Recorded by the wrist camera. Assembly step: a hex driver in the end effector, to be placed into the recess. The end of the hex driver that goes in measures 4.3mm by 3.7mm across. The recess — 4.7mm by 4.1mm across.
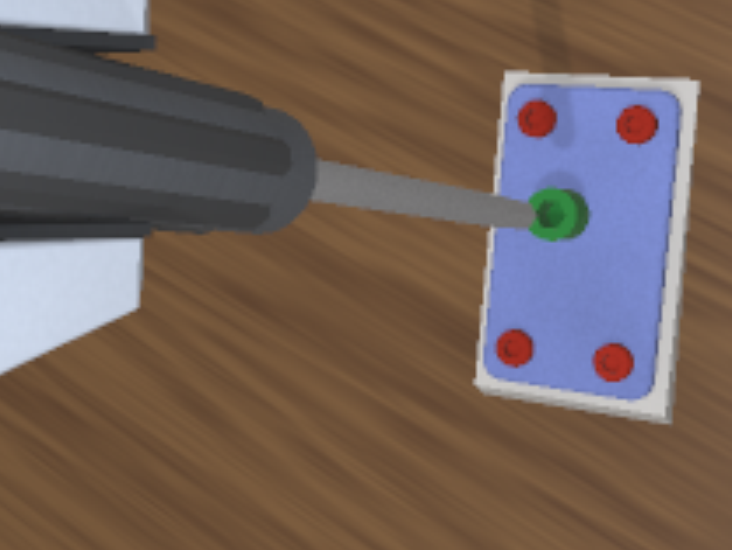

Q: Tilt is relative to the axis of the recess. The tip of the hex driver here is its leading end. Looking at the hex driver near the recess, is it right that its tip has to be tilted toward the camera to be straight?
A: Yes
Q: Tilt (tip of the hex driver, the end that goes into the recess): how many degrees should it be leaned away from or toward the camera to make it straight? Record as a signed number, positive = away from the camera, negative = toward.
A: -1.8°
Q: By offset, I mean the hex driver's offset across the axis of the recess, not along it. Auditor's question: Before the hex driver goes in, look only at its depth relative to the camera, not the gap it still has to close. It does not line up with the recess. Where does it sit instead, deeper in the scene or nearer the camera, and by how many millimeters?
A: Nearer the camera, 3.0 mm
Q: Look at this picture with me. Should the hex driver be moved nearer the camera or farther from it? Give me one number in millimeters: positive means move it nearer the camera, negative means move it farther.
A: -3.0 mm
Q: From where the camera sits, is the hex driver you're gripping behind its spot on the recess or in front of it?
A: In front
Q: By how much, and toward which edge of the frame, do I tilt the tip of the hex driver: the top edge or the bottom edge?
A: 2.9° toward the top edge
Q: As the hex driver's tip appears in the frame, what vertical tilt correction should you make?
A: Tip tilted up
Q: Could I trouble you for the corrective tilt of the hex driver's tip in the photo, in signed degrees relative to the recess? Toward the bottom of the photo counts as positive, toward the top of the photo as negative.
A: -2.9°
